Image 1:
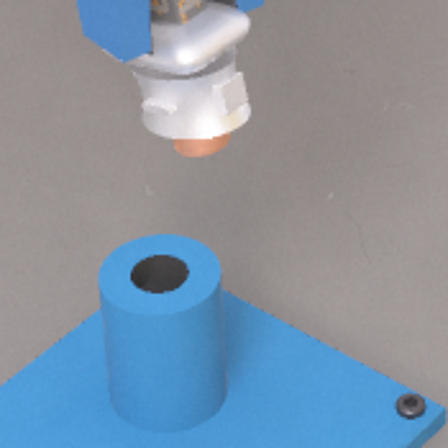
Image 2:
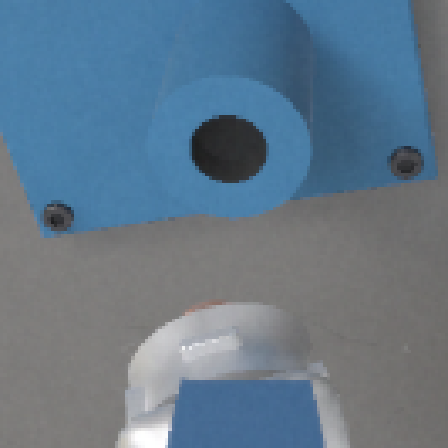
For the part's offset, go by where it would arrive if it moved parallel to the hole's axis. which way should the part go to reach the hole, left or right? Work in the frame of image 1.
left
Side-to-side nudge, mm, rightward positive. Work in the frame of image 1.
-11.0 mm
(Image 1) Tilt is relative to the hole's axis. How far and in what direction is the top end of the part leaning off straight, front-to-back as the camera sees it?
9° away from the camera
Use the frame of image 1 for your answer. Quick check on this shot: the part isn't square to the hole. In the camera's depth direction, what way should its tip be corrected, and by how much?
Away from the camera, 9°
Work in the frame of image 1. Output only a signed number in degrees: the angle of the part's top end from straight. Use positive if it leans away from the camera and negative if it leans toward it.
9
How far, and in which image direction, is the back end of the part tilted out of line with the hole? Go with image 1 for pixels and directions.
9° to the left
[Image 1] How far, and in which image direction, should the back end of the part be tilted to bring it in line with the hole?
9° to the right
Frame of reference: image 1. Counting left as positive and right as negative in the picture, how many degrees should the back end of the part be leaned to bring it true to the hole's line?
-9°
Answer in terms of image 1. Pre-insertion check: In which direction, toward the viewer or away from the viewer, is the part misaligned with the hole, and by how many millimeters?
Away from the viewer, 7.2 mm
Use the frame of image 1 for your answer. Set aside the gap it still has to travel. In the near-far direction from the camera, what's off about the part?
It's too far from the camera.
